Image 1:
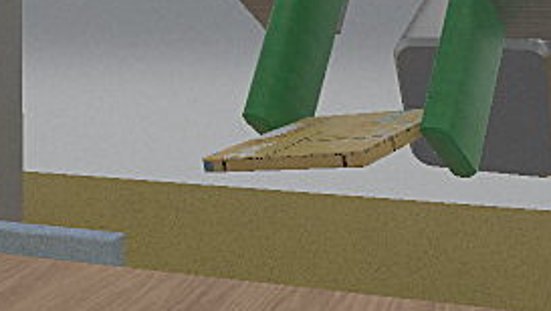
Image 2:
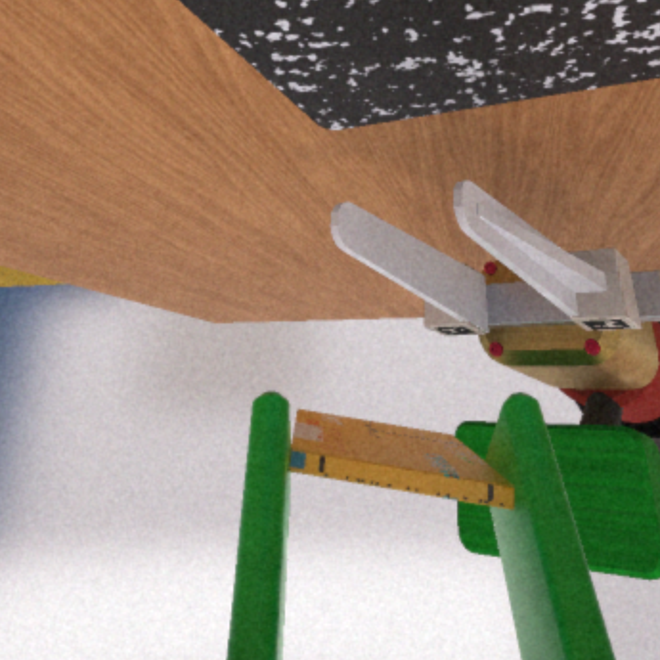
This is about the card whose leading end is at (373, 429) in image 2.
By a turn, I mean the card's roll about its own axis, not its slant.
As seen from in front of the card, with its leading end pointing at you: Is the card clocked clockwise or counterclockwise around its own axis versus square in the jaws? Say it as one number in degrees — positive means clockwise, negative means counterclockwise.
-8

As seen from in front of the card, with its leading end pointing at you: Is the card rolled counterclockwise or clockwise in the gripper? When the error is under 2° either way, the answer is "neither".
counterclockwise
